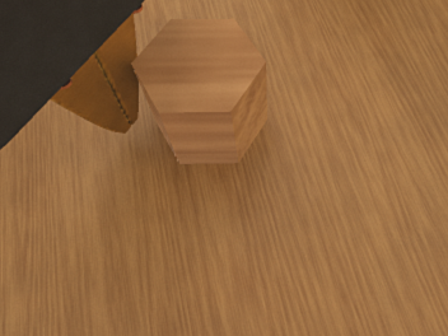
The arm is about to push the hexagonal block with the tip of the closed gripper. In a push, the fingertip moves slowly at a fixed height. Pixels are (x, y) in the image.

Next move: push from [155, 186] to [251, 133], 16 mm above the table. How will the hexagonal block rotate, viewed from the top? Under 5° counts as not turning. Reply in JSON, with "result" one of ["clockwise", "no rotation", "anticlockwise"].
{"result": "anticlockwise"}
